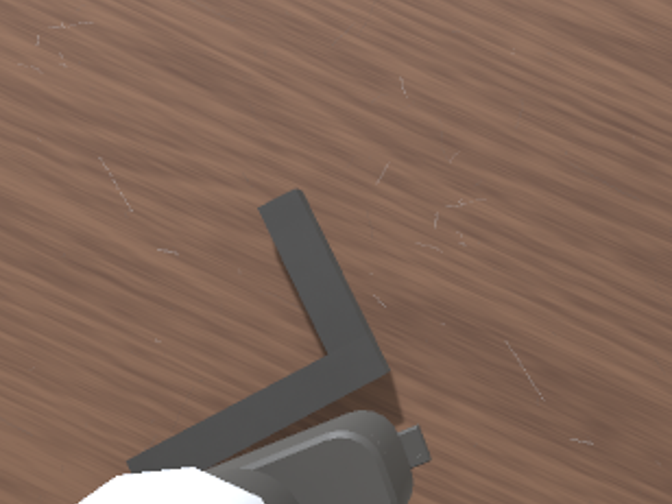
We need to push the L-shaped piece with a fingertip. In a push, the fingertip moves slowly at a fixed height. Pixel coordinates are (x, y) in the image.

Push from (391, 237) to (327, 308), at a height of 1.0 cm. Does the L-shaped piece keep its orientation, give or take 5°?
Yes
